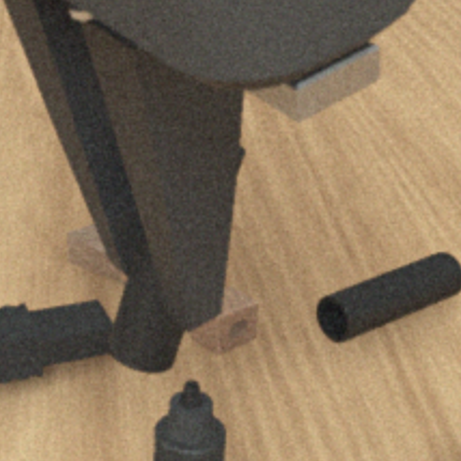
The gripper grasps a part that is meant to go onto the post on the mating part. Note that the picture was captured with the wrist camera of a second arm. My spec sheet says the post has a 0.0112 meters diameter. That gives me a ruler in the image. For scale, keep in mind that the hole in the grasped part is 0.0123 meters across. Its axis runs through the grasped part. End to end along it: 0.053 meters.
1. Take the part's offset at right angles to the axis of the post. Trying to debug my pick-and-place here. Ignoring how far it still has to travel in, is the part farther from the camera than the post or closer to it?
Farther
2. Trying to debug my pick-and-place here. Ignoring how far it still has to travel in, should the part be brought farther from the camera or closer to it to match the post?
Closer
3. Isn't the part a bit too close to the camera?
No
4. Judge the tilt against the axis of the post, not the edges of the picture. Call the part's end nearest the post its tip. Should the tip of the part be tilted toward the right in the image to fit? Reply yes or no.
yes
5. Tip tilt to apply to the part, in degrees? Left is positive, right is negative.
-15°
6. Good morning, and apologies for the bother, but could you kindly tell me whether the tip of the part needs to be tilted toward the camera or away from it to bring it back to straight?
Away
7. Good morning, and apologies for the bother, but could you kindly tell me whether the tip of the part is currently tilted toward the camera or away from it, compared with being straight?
Toward
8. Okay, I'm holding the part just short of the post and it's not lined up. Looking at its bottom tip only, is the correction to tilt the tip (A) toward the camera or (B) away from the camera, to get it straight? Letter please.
B
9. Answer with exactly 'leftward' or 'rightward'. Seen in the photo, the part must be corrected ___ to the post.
rightward
